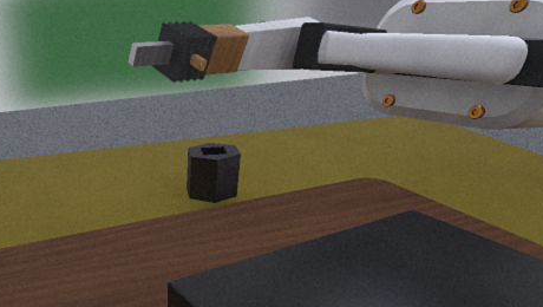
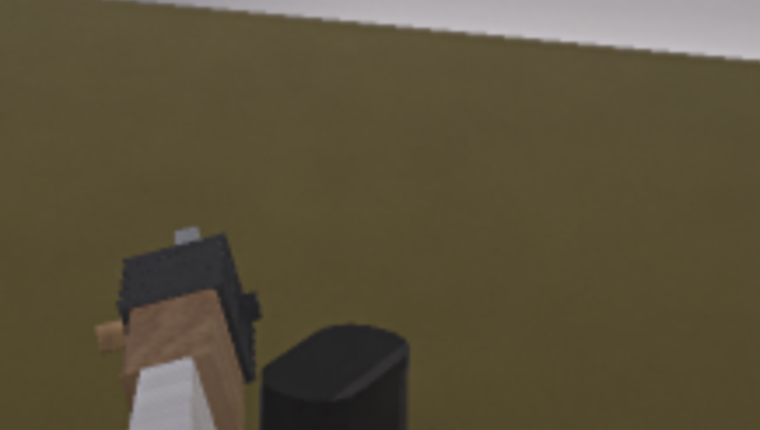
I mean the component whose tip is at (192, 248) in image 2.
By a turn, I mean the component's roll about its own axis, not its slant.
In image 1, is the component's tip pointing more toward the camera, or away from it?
toward
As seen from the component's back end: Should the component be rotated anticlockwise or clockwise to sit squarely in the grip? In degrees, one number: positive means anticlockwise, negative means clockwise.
-18
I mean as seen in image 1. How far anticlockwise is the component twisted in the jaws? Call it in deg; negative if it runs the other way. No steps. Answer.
-18
